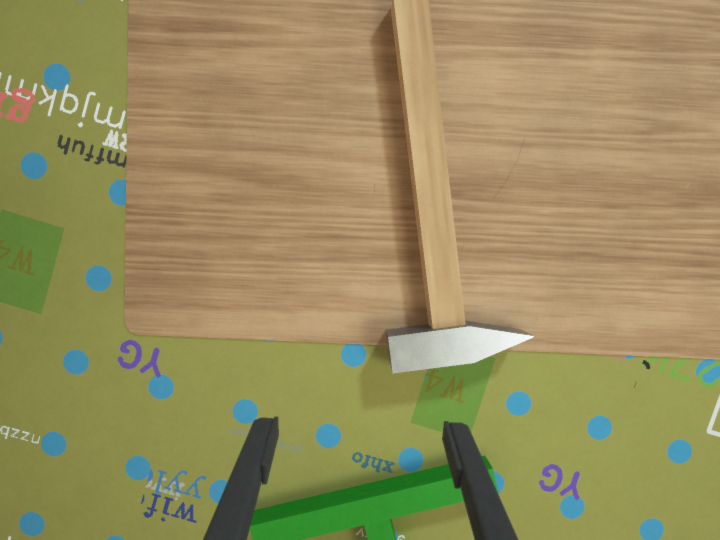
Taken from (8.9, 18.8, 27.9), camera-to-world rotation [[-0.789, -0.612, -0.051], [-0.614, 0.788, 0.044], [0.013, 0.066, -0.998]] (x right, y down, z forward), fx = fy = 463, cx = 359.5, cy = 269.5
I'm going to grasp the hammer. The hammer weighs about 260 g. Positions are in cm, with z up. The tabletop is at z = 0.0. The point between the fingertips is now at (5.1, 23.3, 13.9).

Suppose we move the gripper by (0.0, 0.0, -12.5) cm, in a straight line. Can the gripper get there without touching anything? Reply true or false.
false

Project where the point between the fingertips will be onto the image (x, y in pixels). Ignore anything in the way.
(357, 340)

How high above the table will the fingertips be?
1.5 cm

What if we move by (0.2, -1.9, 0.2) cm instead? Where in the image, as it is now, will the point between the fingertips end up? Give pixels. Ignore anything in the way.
(395, 377)

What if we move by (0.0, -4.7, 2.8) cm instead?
(480, 325)
